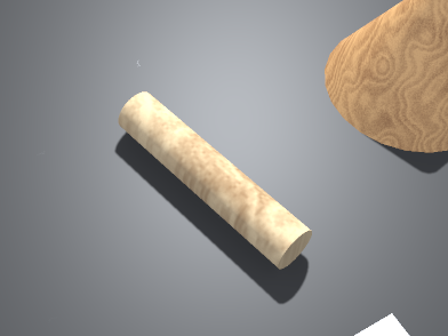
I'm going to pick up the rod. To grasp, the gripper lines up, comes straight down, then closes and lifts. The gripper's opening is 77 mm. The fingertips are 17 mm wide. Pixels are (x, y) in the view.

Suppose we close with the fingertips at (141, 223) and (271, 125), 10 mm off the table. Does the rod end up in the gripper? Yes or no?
Yes
